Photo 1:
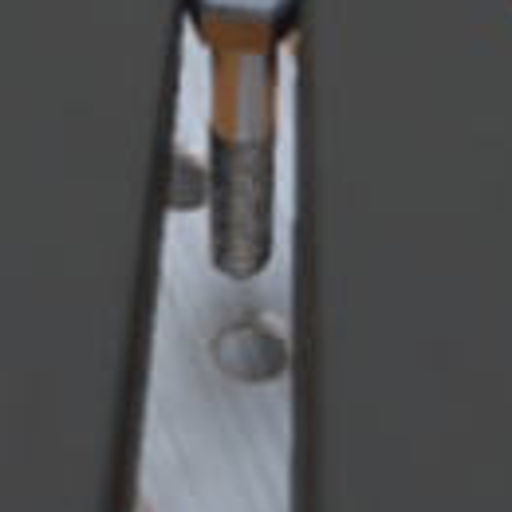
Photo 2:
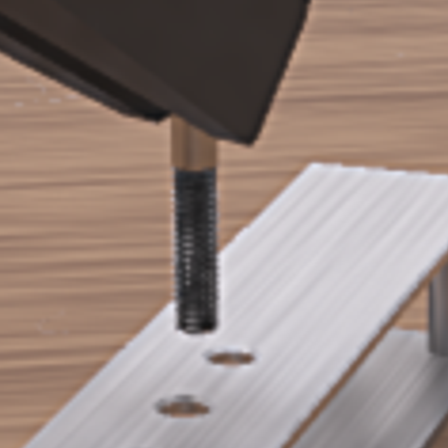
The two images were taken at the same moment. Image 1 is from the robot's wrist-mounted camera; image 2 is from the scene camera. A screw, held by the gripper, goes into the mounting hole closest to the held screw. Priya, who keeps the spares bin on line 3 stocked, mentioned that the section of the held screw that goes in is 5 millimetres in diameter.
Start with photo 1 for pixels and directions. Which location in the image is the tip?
[239, 253]
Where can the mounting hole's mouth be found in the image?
[254, 346]
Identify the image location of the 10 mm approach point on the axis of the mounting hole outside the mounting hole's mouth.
[259, 278]
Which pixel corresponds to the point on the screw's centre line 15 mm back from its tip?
[242, 137]
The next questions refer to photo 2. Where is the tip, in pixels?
[196, 328]
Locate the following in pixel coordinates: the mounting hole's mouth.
[184, 406]
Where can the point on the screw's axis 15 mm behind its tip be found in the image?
[195, 190]
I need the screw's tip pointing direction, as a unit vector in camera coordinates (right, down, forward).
[0.01, 0.96, 0.28]
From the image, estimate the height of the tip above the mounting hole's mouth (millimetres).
7
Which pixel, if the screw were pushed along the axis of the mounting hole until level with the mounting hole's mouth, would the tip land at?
[197, 393]
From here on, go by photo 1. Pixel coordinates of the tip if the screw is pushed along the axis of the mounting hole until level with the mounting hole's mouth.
[236, 302]
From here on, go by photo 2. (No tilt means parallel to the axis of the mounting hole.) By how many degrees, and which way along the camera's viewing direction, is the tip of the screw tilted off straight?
2° toward the camera
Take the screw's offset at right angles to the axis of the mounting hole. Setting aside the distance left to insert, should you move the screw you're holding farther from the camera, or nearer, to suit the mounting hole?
Nearer
